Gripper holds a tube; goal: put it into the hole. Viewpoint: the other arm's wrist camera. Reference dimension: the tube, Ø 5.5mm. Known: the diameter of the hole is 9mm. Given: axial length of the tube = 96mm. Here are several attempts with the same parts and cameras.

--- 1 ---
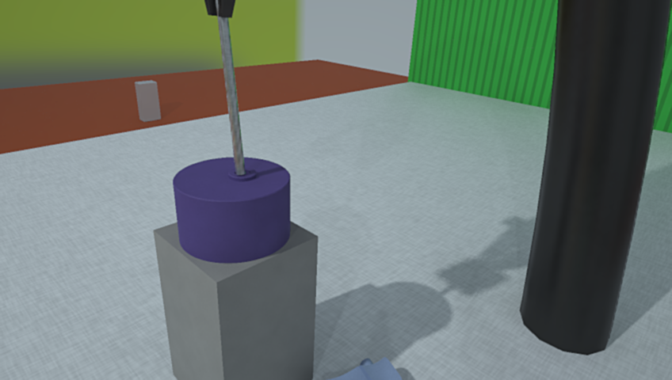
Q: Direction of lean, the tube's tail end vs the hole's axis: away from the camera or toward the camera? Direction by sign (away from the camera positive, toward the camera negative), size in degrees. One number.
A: 9.1
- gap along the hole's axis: 0.06 cm

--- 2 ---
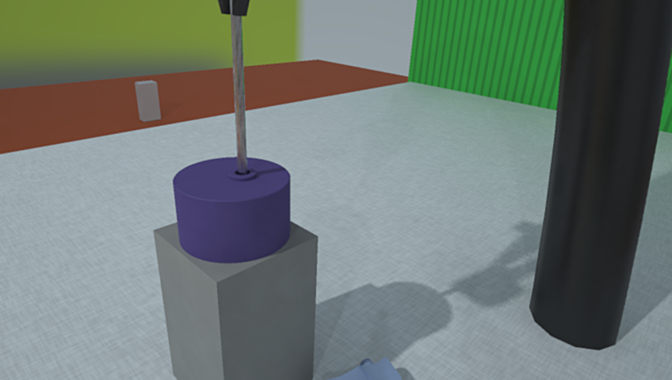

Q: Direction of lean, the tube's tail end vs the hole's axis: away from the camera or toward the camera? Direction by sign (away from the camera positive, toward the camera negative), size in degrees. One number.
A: 0.0
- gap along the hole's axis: 0.10 cm

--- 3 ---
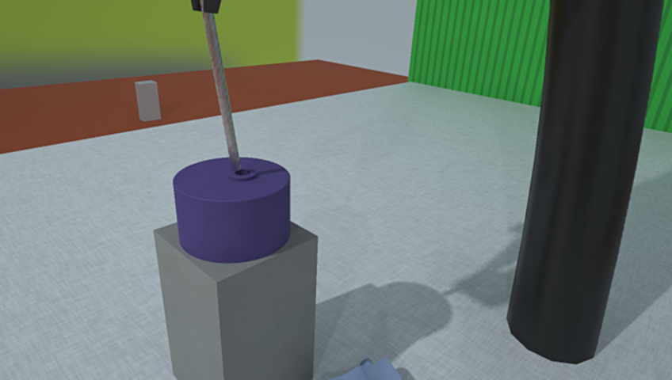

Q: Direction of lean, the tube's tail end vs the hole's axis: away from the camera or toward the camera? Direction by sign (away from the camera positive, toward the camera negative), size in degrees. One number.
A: -3.1
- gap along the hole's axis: 0.29 cm

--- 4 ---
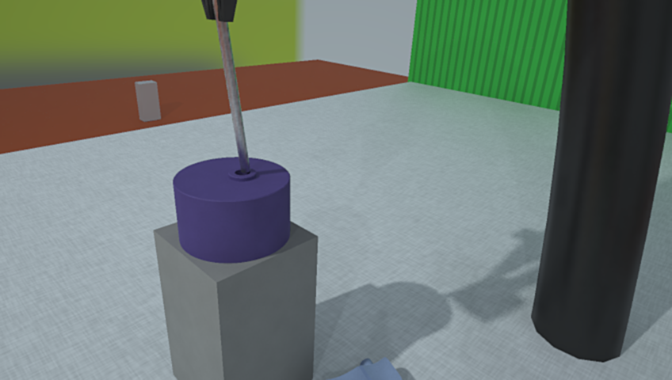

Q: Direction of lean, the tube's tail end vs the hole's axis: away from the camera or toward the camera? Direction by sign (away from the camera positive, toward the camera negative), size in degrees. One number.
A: -9.3
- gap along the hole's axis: 0.07 cm

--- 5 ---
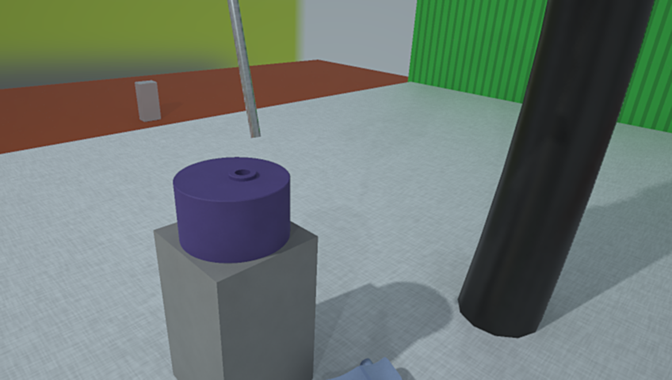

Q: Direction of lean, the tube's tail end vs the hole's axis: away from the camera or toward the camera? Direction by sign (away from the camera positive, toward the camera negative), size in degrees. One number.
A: 13.3
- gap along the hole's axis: 2.46 cm

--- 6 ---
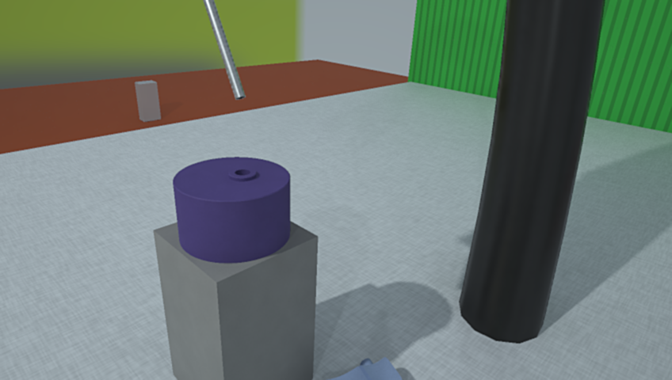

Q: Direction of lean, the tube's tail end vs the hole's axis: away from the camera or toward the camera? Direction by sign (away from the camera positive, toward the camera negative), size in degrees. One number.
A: 27.7
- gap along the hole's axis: 4.36 cm

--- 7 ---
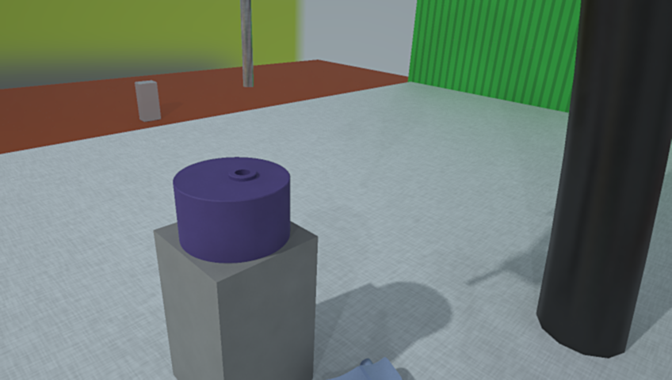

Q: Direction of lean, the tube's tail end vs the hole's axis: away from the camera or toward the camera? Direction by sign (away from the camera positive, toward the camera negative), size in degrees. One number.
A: 0.0
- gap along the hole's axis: 4.92 cm
